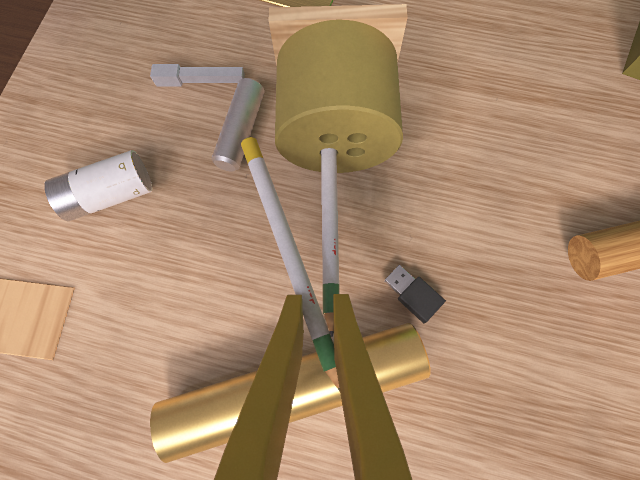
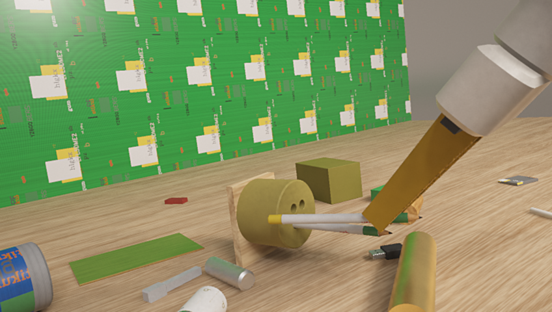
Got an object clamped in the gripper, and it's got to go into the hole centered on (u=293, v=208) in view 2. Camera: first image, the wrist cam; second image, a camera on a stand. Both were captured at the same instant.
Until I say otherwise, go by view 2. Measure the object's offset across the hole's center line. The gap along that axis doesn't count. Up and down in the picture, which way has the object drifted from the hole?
Down
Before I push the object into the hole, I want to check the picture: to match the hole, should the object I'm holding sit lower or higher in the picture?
higher
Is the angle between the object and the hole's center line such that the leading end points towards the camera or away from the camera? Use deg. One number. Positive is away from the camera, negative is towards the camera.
-19
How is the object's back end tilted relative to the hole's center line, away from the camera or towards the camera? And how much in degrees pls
away, 19°
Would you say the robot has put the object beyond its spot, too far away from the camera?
No
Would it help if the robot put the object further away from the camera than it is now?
Yes
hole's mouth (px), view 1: [328, 139]
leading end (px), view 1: [248, 140]
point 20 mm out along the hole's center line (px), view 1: [329, 176]
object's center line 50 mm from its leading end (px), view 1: [282, 232]
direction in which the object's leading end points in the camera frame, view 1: [-0.35, -0.90, 0.27]
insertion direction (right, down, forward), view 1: [-0.01, -0.95, 0.30]
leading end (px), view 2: [268, 219]
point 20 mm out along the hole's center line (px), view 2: [312, 210]
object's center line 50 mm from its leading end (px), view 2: [327, 218]
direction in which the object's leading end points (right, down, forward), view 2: [-0.95, 0.05, 0.29]
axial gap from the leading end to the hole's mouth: 0.12 cm
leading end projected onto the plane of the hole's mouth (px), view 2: [267, 219]
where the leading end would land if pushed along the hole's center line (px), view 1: [248, 138]
